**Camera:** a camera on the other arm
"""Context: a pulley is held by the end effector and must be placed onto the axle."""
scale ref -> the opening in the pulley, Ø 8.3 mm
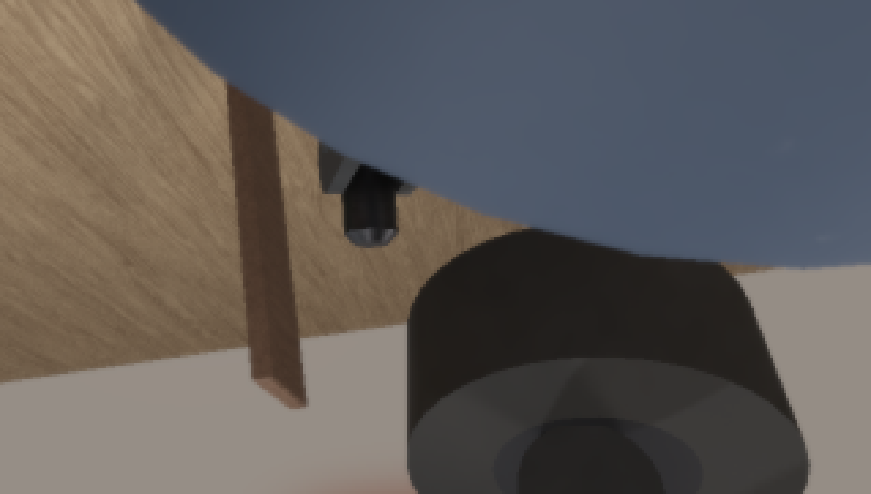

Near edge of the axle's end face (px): (369, 241)
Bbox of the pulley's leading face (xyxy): [406, 218, 751, 428]
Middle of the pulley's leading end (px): (569, 334)
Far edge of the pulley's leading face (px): (567, 429)
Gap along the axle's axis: 14 mm
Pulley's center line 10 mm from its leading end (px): (580, 397)
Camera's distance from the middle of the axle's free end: 13.2 cm
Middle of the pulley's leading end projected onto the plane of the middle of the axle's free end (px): (556, 233)
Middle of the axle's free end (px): (371, 244)
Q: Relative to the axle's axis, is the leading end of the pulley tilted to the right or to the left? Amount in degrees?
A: 1° right
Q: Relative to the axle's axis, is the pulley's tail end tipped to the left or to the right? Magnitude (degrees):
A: 1° left
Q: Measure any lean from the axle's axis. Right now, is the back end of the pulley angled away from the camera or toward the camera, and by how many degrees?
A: Toward the camera, 35 degrees
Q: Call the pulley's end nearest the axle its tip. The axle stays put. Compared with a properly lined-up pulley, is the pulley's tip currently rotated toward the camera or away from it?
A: The tip is rotated 35° away from the camera.
